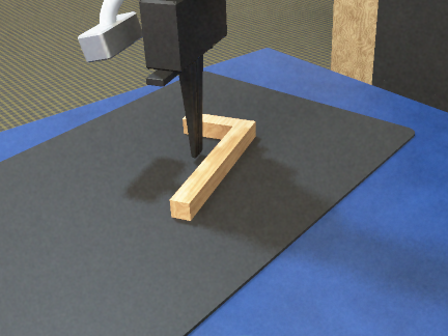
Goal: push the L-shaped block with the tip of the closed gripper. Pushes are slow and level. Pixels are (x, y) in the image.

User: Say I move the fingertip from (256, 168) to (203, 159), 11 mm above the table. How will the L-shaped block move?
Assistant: It slides, and turns clockwise by about 15° (seen from above).
